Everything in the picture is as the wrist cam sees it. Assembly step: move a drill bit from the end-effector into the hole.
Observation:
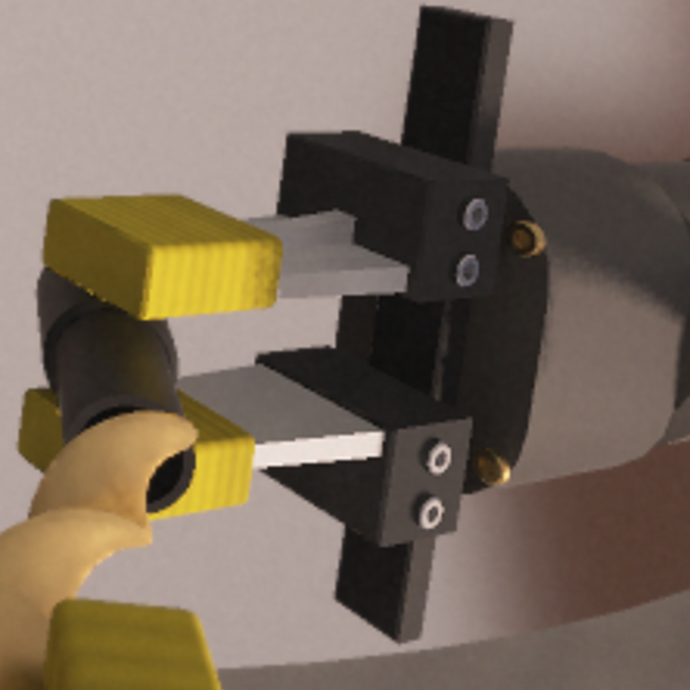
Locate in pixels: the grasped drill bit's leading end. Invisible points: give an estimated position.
[147, 435]
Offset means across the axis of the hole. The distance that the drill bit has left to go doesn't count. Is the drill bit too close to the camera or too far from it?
Too close
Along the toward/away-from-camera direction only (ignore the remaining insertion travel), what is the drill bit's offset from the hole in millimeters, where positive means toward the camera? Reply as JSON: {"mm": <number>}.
{"mm": 6.4}
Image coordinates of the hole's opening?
[129, 455]
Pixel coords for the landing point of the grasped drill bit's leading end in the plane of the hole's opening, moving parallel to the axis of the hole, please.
[138, 398]
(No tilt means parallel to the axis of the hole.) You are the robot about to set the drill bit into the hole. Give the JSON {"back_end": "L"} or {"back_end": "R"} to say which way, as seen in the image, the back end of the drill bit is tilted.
{"back_end": "L"}
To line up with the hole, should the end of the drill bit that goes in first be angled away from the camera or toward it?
toward
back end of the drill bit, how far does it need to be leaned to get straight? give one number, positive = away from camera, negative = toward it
+11°
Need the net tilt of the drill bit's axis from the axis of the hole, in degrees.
20
